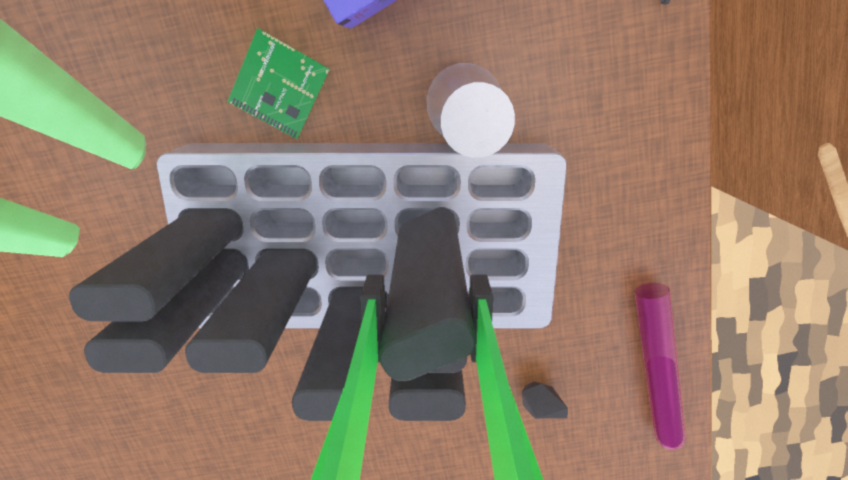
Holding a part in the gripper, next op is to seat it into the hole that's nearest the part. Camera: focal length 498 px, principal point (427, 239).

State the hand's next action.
Roll the part 26° clockwise, as seen from its tail end. Then slide it straight in.
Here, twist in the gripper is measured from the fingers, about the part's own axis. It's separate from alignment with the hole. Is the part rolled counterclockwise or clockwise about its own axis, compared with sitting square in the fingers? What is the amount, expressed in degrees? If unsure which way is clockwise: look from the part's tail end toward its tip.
Counterclockwise, 26°
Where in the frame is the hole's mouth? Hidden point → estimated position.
(427, 225)
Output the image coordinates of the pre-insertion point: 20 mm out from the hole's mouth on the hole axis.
(427, 238)
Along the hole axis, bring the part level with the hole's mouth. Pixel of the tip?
(427, 225)
